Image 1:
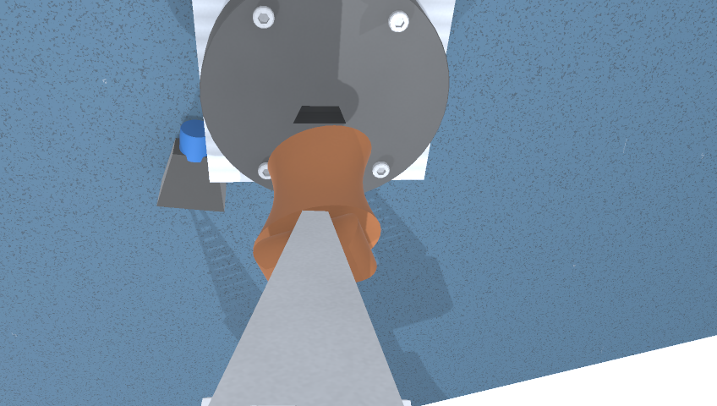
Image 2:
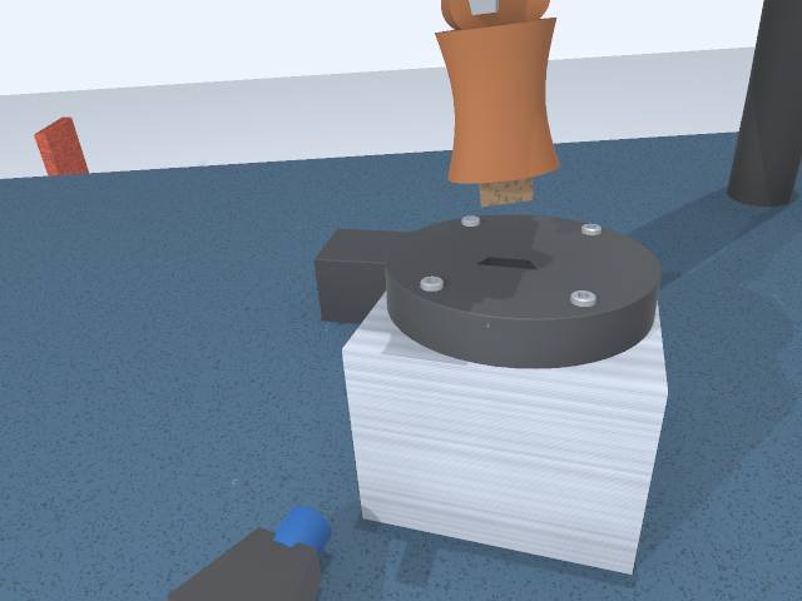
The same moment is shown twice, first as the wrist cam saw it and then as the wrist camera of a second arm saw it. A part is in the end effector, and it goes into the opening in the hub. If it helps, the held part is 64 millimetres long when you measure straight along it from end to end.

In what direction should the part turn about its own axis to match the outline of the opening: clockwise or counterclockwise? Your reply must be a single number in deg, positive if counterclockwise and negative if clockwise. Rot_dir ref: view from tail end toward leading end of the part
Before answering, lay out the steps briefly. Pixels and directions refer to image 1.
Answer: Across its leading end, its midline runs from (298, 150) to (340, 137)
Matched to the opening, that would run from (297, 142) to (342, 144)
So it's rolled about 23° counterclockwise
Final answer: -23

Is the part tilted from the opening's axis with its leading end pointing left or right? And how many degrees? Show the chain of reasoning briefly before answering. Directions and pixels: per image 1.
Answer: Leading end at (319, 143)
30 mm back along its center line: (318, 195)
If it were straight, that would be at (327, 196)
The difference has a component of 9.5 px left
At about 3.44 px/mm, that's 9.5 / 3.44 = 2.8 mm
Its tail end leans asin(2.8 / 30) = 5° that way, so its leading end points right
Final answer: 5 degrees right

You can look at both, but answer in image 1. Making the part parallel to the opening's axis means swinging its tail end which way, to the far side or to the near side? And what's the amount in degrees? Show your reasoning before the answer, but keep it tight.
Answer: If it were straight, the part would be seen about 31° from end-on
It's seen about 30° from end-on
Its tail end leans 31 - 30 = 1° to the near side, so its leading end points to the far side
Final answer: 1 degree to the far side

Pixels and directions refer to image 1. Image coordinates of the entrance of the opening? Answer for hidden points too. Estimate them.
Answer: (320, 114)

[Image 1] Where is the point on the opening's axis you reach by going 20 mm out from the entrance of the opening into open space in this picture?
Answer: (324, 143)

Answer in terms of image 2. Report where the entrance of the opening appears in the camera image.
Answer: (507, 262)

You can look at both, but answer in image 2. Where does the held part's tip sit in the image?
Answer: (505, 201)

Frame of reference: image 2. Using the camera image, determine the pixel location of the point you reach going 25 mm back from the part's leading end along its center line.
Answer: (500, 119)

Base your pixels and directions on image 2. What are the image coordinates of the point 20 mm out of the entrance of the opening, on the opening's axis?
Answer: (510, 203)

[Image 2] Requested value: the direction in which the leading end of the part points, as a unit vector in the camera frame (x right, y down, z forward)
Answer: [0.12, 0.91, 0.40]

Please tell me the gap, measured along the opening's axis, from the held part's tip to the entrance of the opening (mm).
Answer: 20.5

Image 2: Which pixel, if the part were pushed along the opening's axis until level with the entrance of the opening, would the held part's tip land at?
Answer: (502, 262)

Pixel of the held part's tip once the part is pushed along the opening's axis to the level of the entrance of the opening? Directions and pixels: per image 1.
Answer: (315, 114)

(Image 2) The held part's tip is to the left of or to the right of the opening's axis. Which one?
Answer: Left

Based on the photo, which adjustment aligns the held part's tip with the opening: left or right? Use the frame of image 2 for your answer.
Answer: Right
